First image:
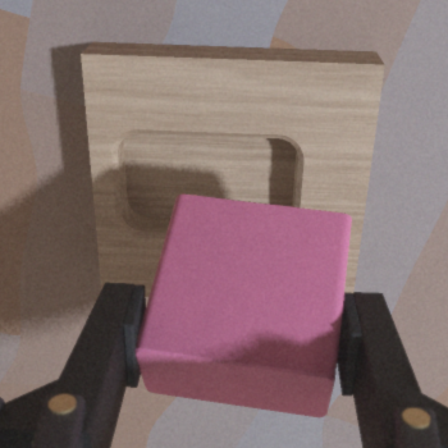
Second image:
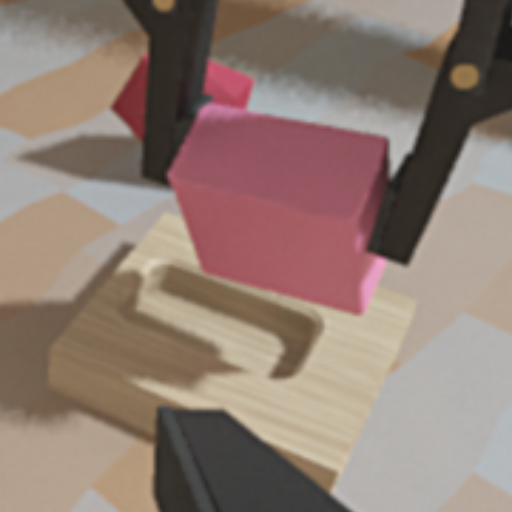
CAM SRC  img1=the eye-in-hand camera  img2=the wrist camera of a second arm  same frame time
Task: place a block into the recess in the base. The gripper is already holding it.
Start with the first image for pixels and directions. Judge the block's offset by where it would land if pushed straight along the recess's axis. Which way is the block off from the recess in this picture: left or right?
right
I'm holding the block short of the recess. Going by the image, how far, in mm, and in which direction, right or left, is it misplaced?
15.6 mm, right
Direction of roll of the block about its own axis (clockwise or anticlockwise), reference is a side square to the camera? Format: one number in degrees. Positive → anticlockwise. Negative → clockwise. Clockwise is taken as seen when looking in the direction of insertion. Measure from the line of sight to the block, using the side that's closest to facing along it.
6
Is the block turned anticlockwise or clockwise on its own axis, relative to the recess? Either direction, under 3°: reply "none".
none
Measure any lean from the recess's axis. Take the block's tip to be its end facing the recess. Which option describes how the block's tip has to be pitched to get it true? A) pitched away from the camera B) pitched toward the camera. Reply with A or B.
A
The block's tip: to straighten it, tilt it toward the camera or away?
Away, by 27°.
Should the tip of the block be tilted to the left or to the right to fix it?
The tip should be tilted to the left.
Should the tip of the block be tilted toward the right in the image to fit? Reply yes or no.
no
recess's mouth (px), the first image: x=207, y=188
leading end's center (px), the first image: x=262, y=230
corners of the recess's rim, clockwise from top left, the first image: x=115, y=134, x=300, y=141, x=292, y=239, x=121, y=232
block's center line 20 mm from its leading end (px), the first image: x=250, y=296
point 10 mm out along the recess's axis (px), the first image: x=205, y=203
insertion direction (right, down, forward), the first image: [0.03, -0.53, 0.85]
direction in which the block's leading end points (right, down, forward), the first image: [0.17, -0.84, 0.51]
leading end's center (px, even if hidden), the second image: x=293, y=258
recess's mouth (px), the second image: x=218, y=314
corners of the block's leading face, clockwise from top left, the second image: x=231, y=206, x=391, y=243, x=361, y=316, x=200, y=271
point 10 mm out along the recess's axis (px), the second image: x=224, y=286
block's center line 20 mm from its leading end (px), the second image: x=285, y=215
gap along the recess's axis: 26.3 mm
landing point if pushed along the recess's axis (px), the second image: x=273, y=334
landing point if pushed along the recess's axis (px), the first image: x=262, y=189
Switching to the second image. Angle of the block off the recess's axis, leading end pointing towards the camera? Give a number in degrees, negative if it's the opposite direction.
-25
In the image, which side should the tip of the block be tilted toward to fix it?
Left
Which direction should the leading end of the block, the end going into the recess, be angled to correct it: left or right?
left
